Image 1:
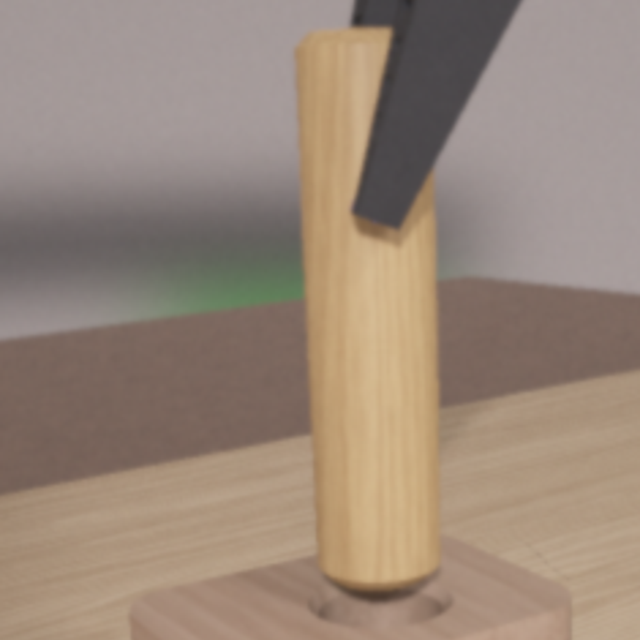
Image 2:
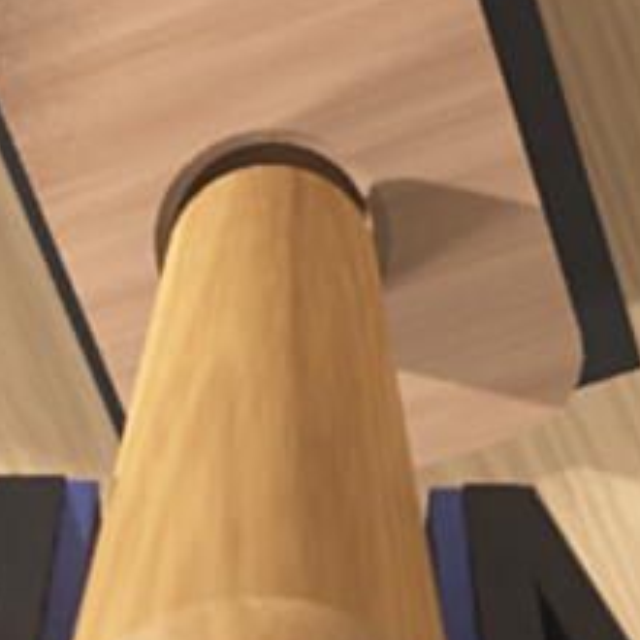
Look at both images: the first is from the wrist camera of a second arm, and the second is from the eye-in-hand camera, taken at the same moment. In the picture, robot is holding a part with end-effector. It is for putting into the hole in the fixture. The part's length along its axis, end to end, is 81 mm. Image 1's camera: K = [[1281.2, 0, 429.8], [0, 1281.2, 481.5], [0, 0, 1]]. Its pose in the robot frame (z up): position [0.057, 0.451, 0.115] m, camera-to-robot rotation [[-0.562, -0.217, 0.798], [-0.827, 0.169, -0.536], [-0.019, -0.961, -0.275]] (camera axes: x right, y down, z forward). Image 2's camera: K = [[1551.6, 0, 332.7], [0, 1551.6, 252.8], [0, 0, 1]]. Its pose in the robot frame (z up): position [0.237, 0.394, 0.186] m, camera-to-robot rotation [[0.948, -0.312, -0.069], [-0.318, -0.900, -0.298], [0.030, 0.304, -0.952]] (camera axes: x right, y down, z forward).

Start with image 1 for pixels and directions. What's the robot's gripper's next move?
It's lined up and straight, so push it straight in.

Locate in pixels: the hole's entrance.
(380, 600)

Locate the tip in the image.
(379, 572)

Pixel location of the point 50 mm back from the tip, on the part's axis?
(369, 253)

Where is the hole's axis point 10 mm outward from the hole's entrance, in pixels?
(378, 541)

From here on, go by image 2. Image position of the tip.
(272, 259)

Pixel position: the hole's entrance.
(272, 244)

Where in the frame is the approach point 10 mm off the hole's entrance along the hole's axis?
(272, 277)

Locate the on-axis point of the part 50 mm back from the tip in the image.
(265, 498)

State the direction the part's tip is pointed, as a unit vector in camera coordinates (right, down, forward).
[-0.03, -0.30, 0.95]

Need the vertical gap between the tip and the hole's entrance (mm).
5 mm

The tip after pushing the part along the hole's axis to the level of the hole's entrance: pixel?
(272, 244)

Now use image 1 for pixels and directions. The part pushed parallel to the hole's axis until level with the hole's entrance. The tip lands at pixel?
(380, 600)
